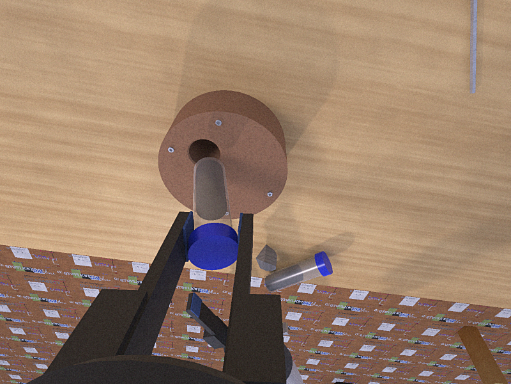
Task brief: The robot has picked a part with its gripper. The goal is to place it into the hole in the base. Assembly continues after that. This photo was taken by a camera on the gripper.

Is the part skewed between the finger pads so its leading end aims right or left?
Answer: left

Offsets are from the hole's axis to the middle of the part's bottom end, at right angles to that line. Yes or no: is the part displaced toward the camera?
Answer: No

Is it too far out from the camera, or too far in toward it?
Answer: Too far out from the camera, 3.8 mm.

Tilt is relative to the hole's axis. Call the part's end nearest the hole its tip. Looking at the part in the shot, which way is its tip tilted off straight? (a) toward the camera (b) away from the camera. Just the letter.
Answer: b

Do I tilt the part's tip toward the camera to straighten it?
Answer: Yes.

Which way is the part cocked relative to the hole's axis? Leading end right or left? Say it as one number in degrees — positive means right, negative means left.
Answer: -10

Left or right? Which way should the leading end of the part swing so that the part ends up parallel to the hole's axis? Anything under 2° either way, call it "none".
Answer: right

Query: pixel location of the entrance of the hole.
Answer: (204, 153)

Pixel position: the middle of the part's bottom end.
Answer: (209, 169)

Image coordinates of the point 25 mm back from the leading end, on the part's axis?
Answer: (210, 191)

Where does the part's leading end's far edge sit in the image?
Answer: (206, 180)

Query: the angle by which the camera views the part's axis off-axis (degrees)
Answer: 33°

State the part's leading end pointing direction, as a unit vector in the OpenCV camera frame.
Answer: [-0.15, -0.61, 0.78]

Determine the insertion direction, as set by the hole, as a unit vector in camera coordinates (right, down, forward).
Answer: [0.03, -0.62, 0.78]

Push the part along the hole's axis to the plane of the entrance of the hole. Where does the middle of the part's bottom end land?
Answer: (211, 160)

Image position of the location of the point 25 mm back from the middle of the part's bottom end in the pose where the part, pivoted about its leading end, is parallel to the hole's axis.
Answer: (203, 192)

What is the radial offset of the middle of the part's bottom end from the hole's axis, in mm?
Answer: 7.3 mm
